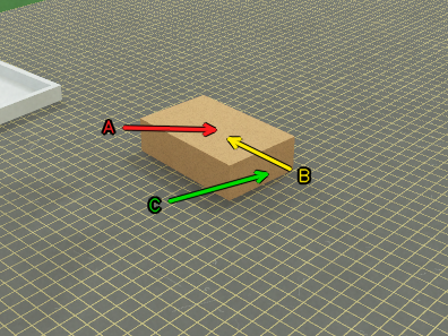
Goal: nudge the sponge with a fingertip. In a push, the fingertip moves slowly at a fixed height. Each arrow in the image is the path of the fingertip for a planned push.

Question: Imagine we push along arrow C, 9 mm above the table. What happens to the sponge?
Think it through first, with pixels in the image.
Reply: The push goes from [170, 201] to [265, 174].
In the image, it goes mostly right.
The center of mass is at [215, 143]. Projected to the push's height, it's at [215, 149].
The push's line passes below the center of mass.
Pushing right, below the center of mass, turns it counterclockwise.
Answer: It slides, and turns counterclockwise by about 35° (seen from above).
